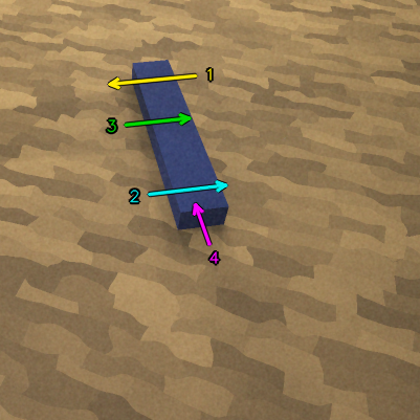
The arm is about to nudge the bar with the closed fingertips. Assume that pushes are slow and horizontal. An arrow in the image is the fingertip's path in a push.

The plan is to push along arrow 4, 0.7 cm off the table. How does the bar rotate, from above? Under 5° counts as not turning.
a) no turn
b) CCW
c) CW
a
